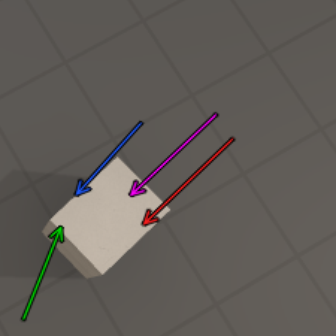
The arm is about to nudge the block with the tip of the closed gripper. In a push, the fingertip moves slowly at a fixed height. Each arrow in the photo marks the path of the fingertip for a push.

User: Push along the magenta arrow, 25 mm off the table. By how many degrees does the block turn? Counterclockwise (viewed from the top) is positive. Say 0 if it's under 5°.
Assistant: 0
